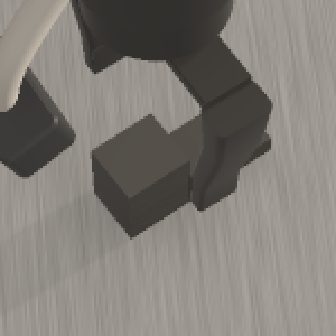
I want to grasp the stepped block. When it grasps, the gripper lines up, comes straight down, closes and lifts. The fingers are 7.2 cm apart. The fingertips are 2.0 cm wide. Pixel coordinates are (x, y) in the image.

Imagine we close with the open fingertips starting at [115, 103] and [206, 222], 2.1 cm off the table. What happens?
It's held firmly, and lifts cleanly.
